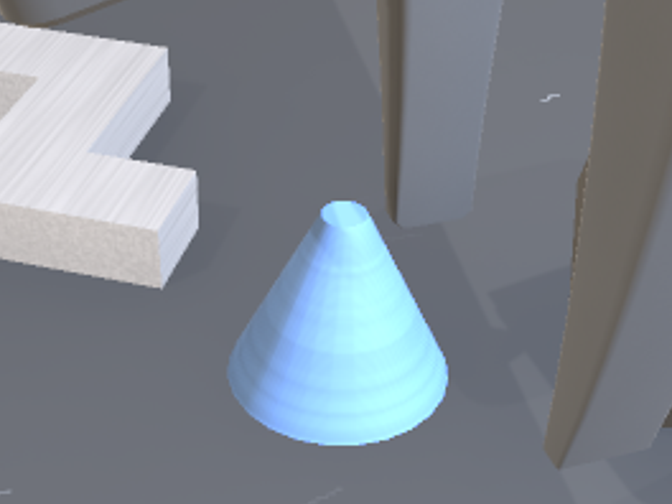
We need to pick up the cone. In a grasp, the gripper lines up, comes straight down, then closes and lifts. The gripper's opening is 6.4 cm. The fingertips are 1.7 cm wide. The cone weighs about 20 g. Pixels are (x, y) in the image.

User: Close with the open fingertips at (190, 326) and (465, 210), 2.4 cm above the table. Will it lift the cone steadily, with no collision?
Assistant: Yes.
